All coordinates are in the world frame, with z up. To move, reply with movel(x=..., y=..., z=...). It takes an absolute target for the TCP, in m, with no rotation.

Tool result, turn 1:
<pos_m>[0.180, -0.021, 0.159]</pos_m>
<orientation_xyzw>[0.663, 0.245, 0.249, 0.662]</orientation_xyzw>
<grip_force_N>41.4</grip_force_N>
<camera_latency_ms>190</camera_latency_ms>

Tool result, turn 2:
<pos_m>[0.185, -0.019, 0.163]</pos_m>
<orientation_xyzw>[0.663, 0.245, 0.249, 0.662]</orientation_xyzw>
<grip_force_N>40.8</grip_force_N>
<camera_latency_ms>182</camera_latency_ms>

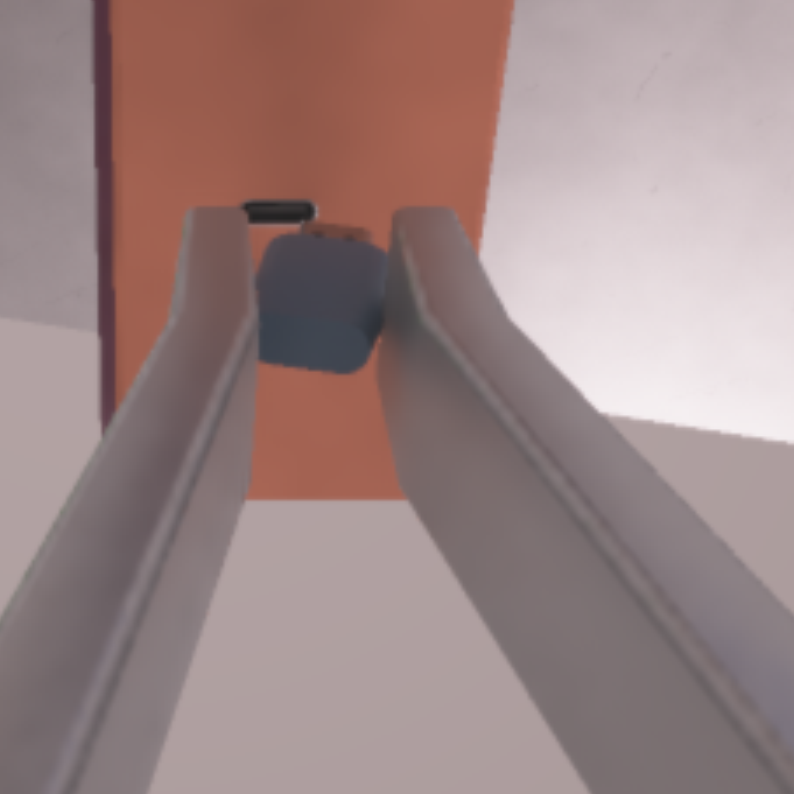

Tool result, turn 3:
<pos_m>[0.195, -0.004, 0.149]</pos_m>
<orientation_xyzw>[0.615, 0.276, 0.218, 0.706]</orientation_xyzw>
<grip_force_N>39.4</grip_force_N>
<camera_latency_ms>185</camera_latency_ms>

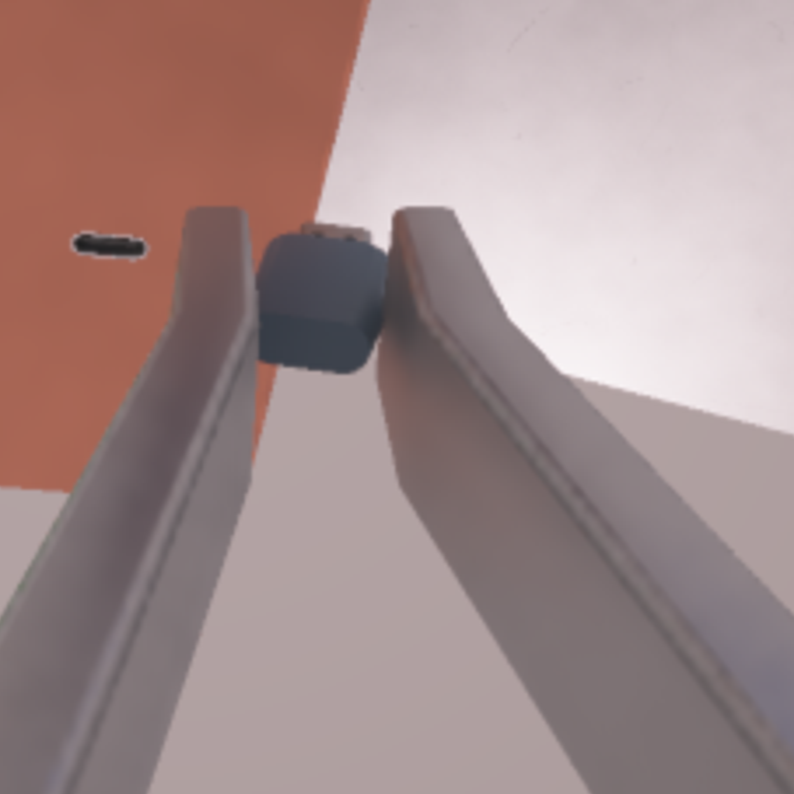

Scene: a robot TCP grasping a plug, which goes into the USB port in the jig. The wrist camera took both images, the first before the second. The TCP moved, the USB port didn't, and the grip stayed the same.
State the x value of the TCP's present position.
0.195 m
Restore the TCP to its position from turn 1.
movel(x=0.180, y=-0.021, z=0.159)
